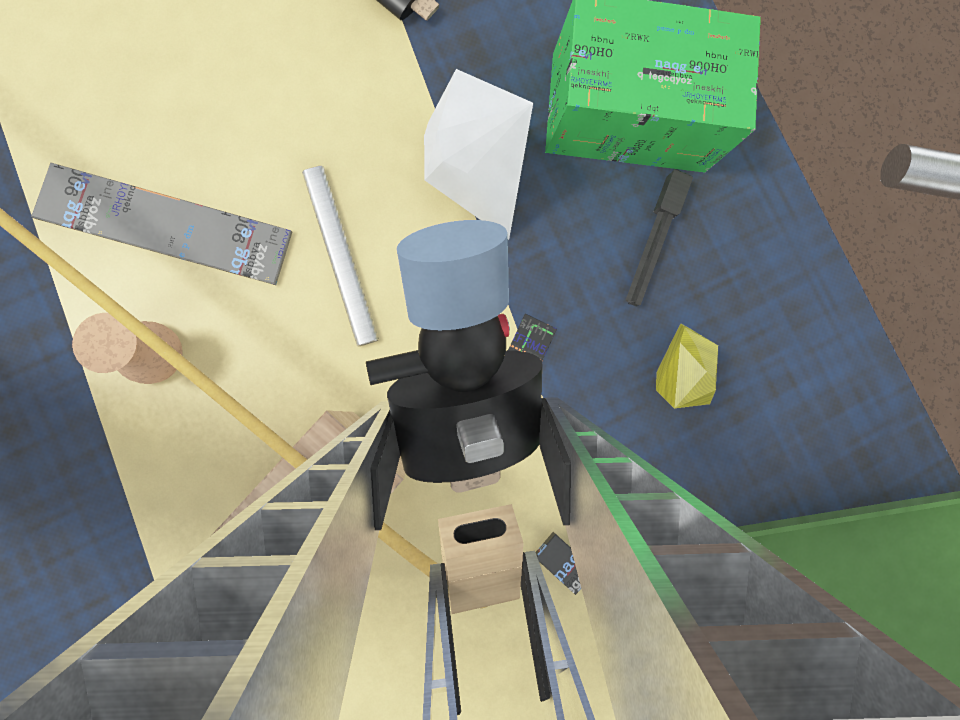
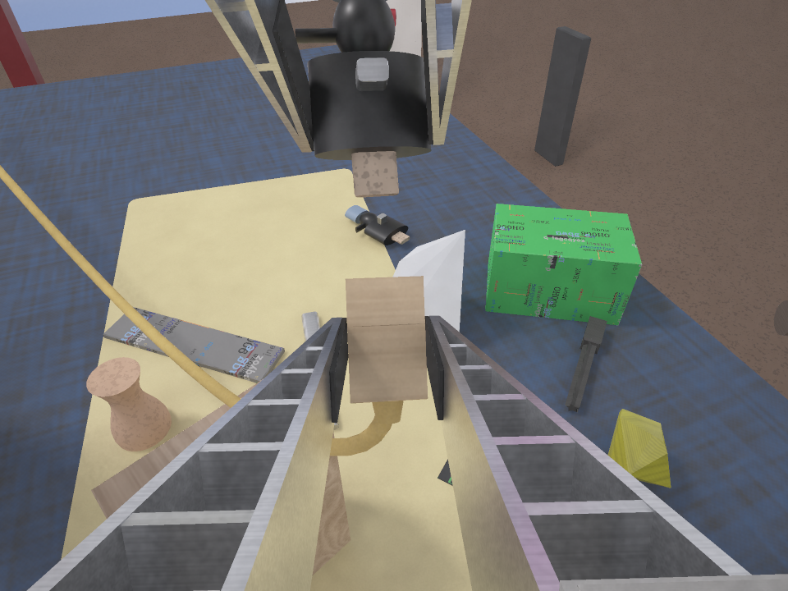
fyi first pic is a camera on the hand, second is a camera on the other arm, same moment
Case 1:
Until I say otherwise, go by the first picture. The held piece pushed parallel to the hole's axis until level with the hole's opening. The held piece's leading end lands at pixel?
(477, 531)
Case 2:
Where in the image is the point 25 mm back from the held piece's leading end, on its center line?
(468, 405)
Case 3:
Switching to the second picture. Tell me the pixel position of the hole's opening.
(382, 277)
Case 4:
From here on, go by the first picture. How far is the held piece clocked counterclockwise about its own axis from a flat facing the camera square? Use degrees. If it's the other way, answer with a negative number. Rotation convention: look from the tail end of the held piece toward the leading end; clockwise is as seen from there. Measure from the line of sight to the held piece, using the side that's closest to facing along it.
10
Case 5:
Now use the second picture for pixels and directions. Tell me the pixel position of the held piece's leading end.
(377, 195)
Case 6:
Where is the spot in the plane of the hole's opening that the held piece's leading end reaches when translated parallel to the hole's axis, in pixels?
(380, 277)
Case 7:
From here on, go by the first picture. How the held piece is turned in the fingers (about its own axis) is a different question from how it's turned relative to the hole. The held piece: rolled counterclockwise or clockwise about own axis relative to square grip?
Counterclockwise
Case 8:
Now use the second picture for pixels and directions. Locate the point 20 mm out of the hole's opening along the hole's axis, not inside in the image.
(379, 196)
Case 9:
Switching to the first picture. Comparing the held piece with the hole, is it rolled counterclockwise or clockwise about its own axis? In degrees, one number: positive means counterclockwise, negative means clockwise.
2
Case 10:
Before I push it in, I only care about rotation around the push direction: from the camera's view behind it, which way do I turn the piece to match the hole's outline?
Clockwise
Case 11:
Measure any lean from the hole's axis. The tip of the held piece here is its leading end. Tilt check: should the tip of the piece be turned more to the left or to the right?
left
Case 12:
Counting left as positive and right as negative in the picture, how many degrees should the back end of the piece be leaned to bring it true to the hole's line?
-2°
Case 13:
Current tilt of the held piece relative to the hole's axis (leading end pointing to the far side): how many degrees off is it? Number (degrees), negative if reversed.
0
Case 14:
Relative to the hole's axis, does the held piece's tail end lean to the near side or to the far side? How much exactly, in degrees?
0°
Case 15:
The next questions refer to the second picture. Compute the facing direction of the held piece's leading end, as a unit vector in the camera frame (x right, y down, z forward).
[0.08, 1.00, 0.02]
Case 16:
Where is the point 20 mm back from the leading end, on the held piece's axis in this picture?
(370, 113)
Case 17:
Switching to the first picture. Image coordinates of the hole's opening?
(480, 530)
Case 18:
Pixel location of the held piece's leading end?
(475, 482)
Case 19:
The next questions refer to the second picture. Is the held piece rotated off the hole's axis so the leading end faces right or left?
Right
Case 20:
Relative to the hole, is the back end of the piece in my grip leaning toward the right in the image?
No
